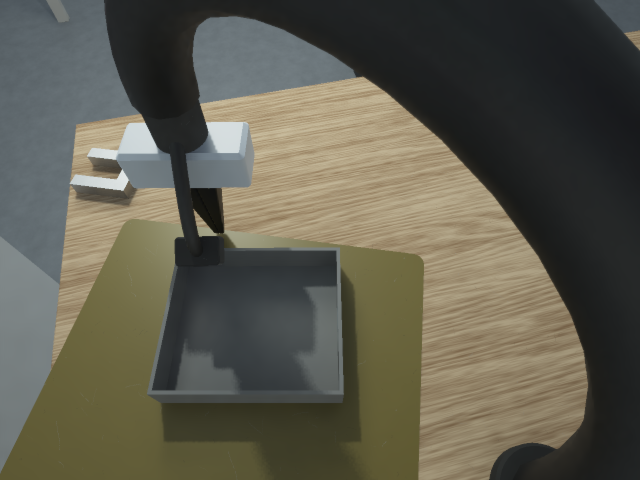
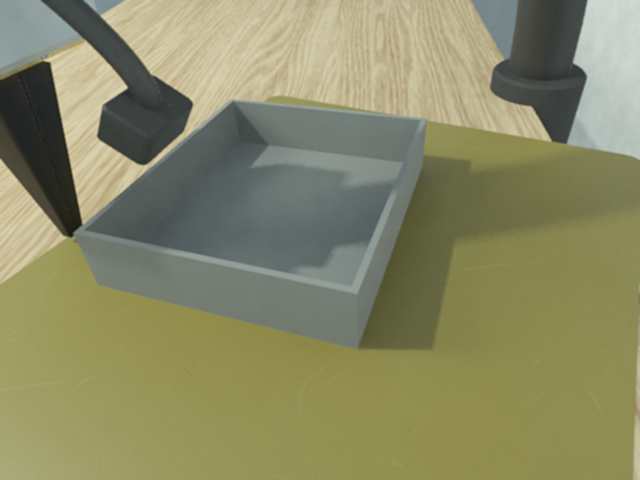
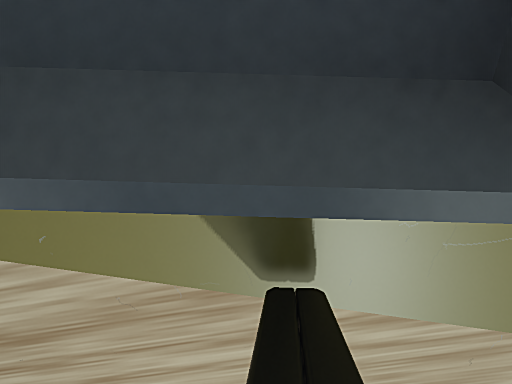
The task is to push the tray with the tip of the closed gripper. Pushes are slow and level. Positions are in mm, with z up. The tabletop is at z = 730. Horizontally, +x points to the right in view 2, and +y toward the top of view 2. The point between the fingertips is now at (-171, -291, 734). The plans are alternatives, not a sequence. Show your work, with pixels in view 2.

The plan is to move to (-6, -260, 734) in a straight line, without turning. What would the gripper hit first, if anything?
Path of the gripper's tip: (74, 232) to (309, 198)
Height above the table: 4 mm to 4 mm
After 48 mm, a finger hits the tray at (138, 178).
Answer: The tray

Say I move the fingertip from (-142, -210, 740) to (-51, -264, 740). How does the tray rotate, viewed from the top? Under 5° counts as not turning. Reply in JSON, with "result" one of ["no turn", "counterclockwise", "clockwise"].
Center of mass: (279, 203)
Path: (145, 164) to (247, 197)
Looking along the push, its line passes 2 mm right of the center of mass.
That leaves almost no lever to turn it.
Answer: {"result": "no turn"}

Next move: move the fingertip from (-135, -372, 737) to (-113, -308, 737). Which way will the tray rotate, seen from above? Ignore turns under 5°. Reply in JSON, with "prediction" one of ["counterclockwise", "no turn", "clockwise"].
Center of mass: (279, 203)
Path: (78, 314) to (148, 241)
Looking along the push, its line passes 72 mm left of the center of mass.
Pushing on the left turns it clockwise.
Answer: {"prediction": "clockwise"}
